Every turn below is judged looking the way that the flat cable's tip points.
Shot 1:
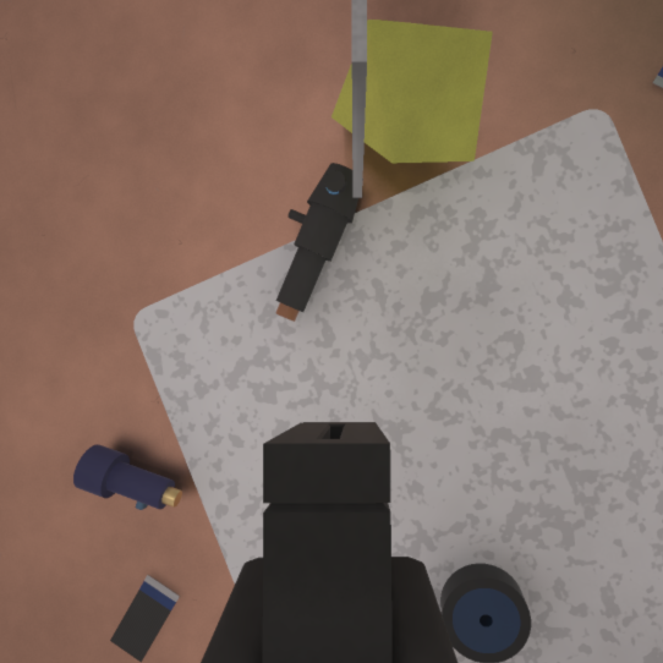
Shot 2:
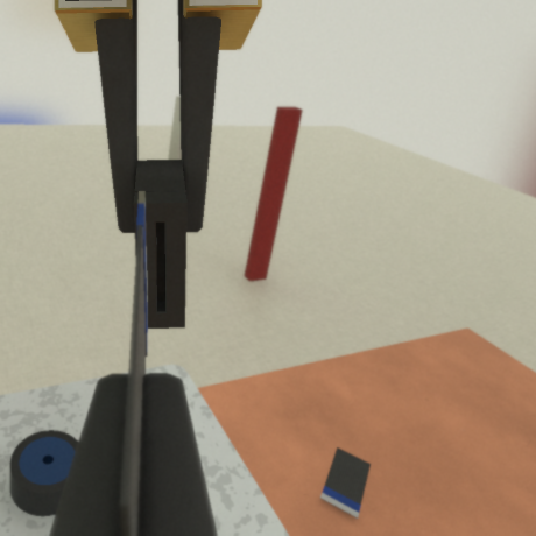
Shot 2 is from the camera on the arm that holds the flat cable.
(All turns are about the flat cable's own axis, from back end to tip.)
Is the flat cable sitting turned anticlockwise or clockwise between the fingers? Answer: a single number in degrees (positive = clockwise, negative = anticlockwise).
0
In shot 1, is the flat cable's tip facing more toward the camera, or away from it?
toward
